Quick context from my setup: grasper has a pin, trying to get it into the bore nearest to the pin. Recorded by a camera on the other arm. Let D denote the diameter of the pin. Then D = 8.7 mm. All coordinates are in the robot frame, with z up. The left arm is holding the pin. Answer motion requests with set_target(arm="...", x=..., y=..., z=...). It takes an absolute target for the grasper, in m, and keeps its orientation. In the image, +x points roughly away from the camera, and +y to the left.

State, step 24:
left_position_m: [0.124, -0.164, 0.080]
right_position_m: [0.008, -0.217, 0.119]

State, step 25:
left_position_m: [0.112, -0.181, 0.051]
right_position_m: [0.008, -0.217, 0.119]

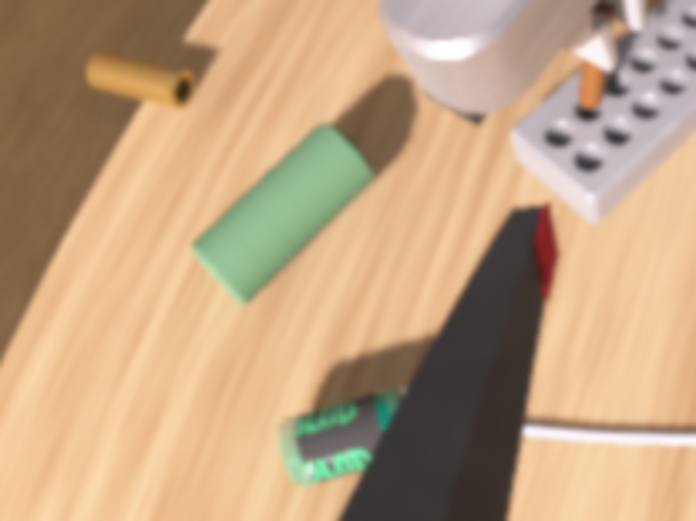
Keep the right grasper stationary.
set_target(arm="right", x=0.008, y=-0.217, z=0.119)
